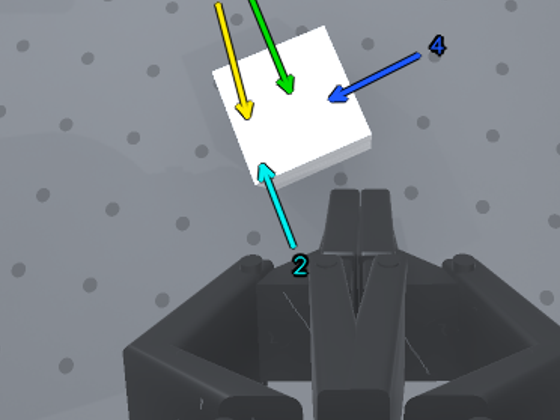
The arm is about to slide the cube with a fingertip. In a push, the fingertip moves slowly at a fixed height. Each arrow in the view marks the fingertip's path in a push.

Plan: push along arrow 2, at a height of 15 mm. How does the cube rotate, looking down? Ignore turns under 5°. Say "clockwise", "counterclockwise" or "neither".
clockwise
